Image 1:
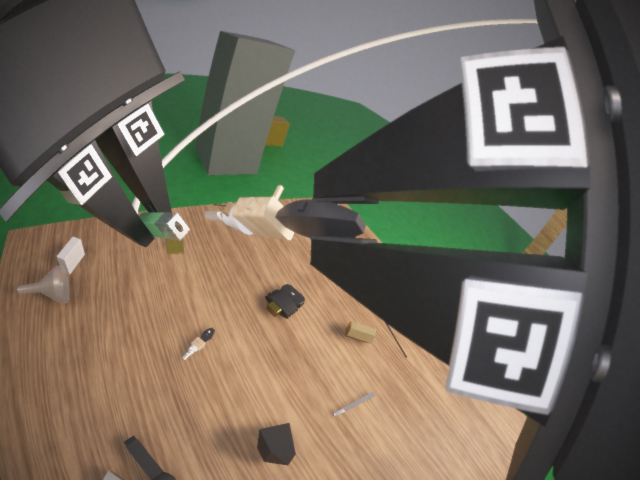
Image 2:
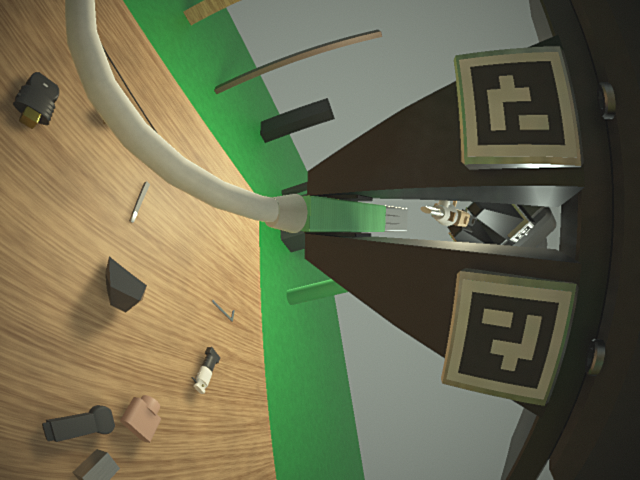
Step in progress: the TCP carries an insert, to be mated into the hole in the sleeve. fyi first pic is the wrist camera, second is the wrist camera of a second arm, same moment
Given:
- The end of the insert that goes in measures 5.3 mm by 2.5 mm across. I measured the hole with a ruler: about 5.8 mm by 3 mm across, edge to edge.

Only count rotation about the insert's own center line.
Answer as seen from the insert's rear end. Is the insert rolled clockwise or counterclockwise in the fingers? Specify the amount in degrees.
31° clockwise

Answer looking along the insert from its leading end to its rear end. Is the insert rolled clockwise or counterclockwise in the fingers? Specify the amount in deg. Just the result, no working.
31° counterclockwise

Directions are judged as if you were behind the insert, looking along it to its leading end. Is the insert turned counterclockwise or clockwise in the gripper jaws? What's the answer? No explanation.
clockwise
